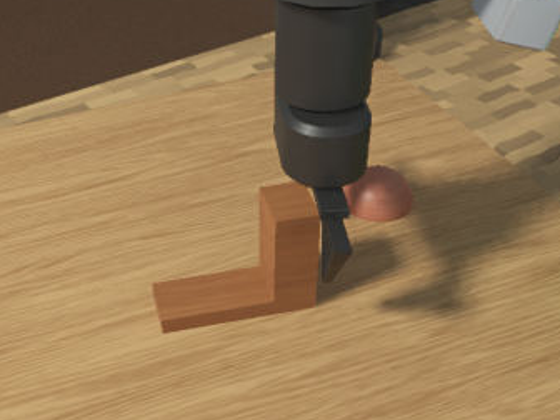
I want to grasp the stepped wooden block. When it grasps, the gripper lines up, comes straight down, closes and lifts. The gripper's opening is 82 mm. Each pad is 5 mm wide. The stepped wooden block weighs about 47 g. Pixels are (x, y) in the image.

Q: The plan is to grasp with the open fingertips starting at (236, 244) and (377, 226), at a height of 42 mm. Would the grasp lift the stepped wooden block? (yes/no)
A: yes
